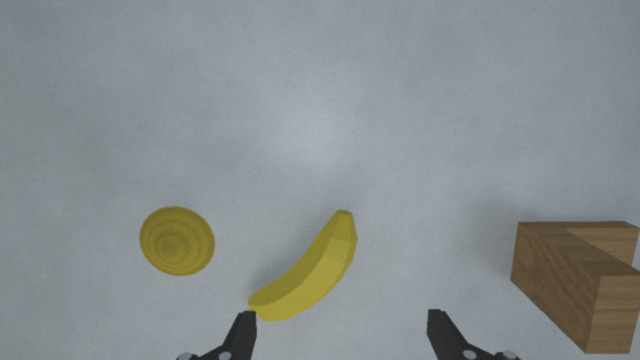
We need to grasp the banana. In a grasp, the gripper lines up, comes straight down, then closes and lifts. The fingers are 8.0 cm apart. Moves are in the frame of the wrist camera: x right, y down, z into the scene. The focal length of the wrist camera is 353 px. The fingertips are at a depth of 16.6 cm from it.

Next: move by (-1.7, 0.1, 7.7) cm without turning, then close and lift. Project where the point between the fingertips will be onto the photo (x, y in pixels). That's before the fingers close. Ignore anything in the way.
(310, 278)

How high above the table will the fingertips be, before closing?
0.8 cm

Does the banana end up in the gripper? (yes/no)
yes

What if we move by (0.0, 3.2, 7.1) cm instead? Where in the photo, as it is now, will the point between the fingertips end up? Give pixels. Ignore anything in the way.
(335, 327)

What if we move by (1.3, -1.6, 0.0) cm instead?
(368, 288)

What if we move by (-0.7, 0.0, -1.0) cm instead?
(326, 331)

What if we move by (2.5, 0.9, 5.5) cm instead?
(376, 301)
